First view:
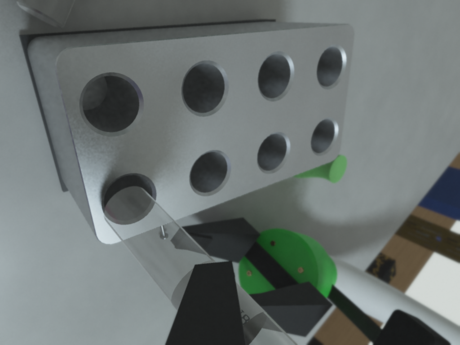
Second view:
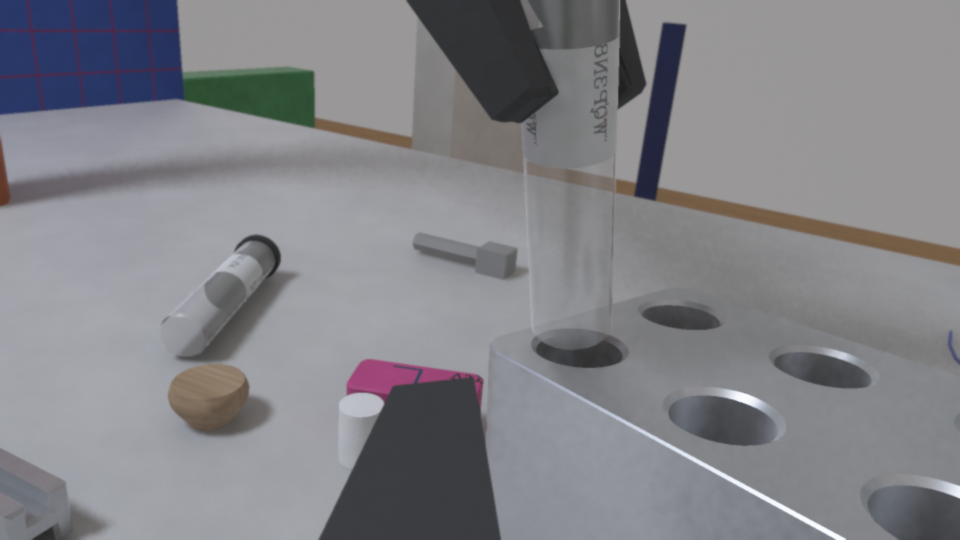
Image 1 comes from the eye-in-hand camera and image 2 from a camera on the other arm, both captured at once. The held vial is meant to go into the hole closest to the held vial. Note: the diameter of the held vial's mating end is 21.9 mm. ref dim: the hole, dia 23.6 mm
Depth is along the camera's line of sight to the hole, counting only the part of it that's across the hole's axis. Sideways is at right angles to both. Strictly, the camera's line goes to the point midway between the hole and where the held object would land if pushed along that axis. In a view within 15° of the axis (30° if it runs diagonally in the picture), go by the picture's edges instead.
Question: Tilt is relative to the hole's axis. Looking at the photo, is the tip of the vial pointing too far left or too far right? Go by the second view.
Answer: It's pointing too far right.
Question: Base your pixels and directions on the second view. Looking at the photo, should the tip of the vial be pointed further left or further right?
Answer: It should be pointed further left.
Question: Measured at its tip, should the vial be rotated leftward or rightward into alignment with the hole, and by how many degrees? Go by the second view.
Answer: Leftward, 4°
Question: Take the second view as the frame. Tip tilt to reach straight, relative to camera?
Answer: 15° toward the camera.
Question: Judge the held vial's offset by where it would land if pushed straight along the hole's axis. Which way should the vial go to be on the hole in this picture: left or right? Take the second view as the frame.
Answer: right
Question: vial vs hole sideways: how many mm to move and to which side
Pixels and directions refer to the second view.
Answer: 3 mm, right
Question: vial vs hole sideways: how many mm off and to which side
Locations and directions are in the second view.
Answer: 3 mm, left
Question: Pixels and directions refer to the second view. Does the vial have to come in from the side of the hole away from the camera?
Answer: Yes
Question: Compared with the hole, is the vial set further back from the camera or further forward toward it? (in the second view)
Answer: Further back
